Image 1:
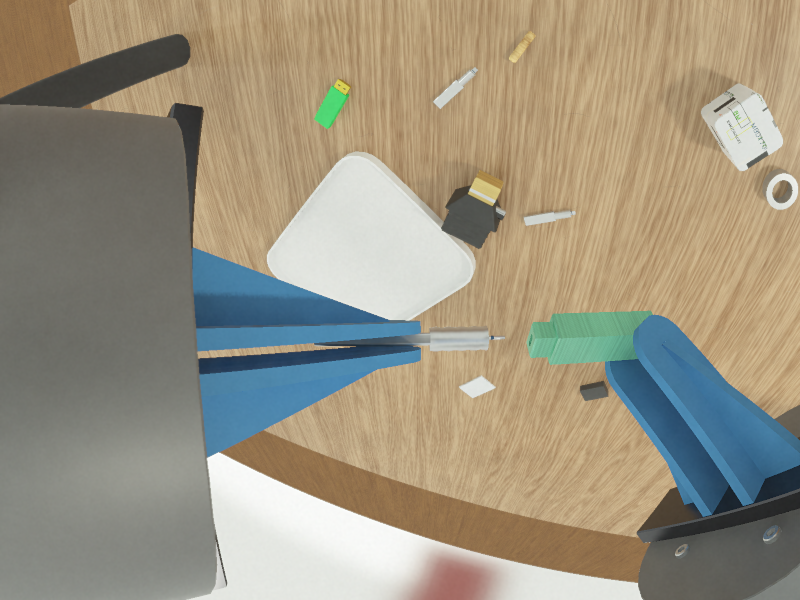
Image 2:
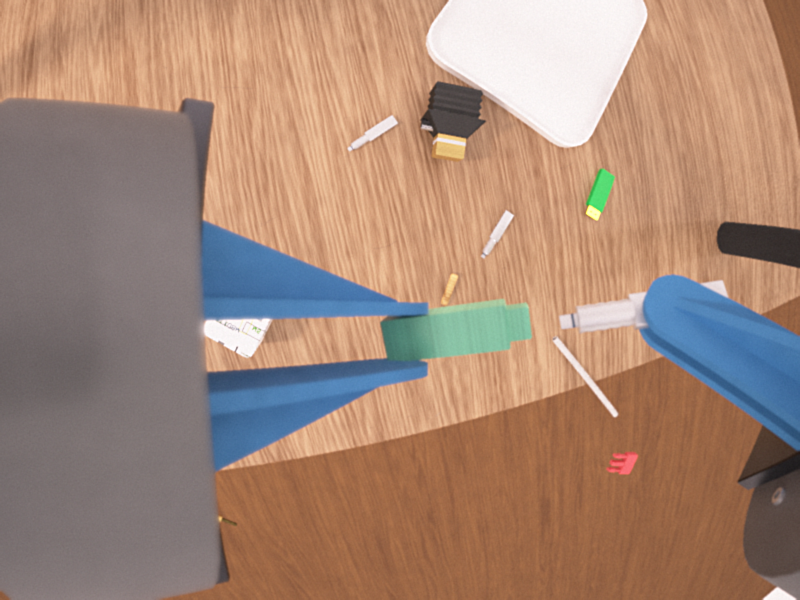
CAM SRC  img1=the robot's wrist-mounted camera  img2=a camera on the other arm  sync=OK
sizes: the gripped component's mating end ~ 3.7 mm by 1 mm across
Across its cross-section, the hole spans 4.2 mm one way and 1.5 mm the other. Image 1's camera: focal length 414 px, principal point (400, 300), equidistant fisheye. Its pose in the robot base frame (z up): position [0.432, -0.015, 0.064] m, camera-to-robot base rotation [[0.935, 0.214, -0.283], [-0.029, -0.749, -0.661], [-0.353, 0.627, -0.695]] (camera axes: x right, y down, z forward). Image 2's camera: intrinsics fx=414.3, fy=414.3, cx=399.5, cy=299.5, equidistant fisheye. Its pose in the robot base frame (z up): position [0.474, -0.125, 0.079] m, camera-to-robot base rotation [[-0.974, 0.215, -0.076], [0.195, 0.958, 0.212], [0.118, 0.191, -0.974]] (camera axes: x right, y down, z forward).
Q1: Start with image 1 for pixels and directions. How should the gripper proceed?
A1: Twist the gripped component 37 degrees counterclockwise, as seen from its rear end. Move the gripped component 1 mm down in the image and 1 mm away from the camera. Then slide it straight in.
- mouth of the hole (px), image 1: (530, 340)
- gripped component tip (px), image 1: (503, 337)
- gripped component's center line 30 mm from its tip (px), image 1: (385, 340)
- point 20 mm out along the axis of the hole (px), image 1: (455, 342)
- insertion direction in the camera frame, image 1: [1.00, -0.02, -0.02]
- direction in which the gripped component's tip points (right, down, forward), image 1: [1.00, -0.02, -0.02]
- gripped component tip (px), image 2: (560, 322)
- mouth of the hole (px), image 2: (529, 320)
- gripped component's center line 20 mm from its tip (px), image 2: (635, 311)
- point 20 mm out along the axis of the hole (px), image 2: (606, 309)
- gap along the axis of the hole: 8 mm
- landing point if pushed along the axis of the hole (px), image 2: (530, 326)
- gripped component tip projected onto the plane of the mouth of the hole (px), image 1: (531, 336)
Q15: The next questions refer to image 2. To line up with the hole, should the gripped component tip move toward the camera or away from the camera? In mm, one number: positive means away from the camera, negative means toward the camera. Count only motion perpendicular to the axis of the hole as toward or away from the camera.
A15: 0
